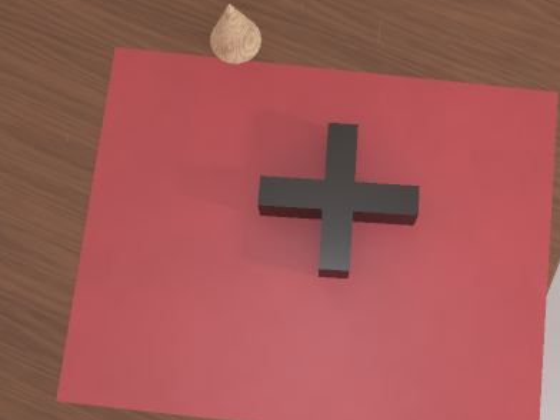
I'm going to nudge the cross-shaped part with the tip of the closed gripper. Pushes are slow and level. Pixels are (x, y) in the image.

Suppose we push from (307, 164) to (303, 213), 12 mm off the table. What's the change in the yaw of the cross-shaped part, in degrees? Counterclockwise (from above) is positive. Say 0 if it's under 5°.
19
